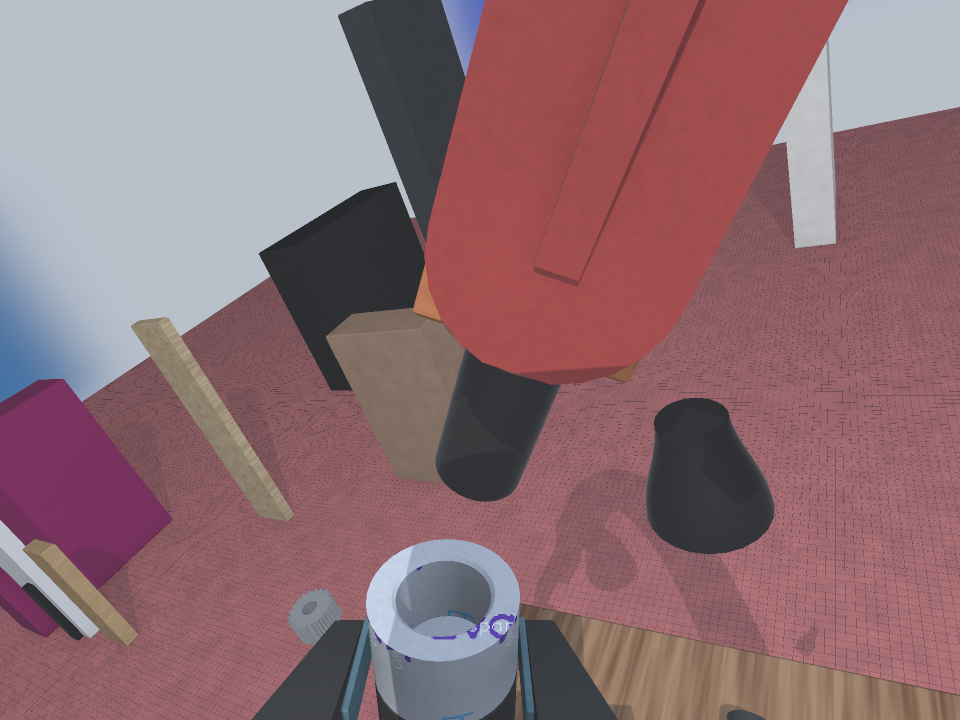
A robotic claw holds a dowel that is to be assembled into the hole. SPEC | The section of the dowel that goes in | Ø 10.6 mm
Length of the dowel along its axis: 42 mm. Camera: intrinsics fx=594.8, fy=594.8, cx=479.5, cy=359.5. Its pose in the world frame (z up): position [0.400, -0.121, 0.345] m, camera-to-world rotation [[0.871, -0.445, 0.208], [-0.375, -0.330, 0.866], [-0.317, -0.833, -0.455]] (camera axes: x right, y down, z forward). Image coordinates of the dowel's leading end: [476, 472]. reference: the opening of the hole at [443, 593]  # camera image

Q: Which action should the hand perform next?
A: Swing the dowel's back end 12° to the left and 14° away from the viewer, pivoting on its leading end. Move the dowel 5 mm to the left and 3 mm away from the viewer. Then slide it straight in.

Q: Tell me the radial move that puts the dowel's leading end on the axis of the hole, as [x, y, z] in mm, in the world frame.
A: [-3.1, 4.5, 1.4]

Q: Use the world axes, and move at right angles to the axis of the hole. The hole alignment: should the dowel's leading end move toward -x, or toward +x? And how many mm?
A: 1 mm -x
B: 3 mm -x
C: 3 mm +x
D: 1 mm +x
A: B

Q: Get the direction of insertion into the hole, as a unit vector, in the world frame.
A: [-0.31, 0.08, -0.95]

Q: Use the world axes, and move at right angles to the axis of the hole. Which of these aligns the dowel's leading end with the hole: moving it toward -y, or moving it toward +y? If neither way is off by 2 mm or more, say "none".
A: +y
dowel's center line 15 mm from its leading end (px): [507, 383]
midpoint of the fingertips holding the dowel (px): [527, 295]
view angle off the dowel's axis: 41°
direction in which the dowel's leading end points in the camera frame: [-0.23, 0.75, 0.62]
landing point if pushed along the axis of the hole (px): [476, 609]
